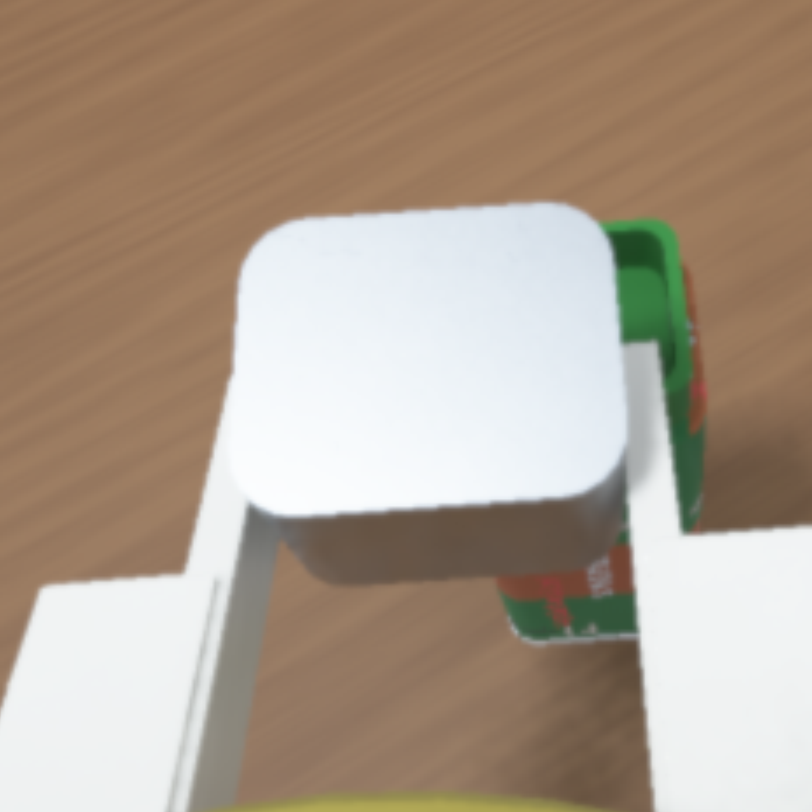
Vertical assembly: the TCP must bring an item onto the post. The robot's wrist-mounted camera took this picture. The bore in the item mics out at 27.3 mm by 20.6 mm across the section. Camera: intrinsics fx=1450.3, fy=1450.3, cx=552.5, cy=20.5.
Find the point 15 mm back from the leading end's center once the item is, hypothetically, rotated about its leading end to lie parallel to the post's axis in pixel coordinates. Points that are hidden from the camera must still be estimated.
(436, 391)
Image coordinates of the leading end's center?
(456, 446)
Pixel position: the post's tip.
(559, 310)
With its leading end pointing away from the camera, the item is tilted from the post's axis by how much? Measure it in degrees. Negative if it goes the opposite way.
+3
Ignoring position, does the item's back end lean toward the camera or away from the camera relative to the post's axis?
Toward
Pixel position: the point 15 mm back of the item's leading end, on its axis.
(441, 397)
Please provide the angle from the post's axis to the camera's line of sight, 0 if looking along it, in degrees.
24
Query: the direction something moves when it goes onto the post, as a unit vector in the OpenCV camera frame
[0.07, 0.57, 0.82]
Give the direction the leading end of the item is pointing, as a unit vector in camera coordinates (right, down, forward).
[0.03, 0.54, 0.84]
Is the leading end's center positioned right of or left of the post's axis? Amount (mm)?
13 mm left
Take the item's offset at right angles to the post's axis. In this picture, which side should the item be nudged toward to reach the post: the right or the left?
It should be nudged toward the right.
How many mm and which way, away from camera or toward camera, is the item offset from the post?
12 mm toward the camera.
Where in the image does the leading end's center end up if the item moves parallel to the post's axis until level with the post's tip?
(459, 452)
